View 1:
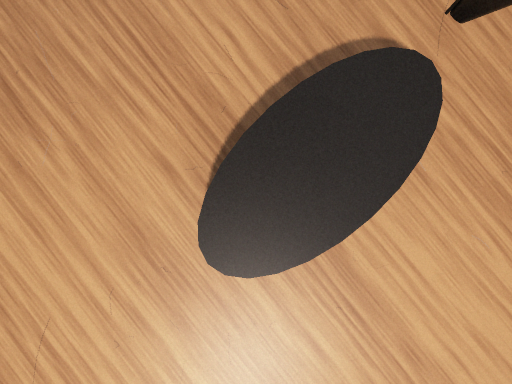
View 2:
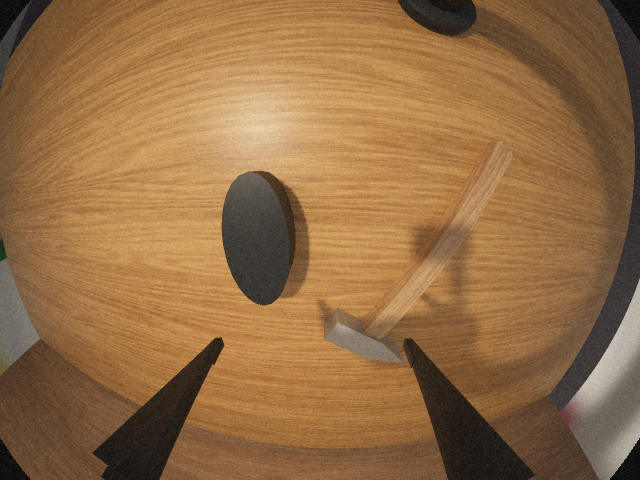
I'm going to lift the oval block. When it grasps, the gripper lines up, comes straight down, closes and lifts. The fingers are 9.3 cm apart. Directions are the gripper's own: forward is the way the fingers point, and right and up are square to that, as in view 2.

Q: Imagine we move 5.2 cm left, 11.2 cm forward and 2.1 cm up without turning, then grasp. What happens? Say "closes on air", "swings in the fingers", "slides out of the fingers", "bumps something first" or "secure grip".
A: secure grip

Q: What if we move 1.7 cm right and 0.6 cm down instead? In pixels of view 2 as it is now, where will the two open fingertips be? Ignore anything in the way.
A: [255, 351] and [432, 345]

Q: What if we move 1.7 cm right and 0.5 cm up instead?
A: [251, 336] and [436, 330]
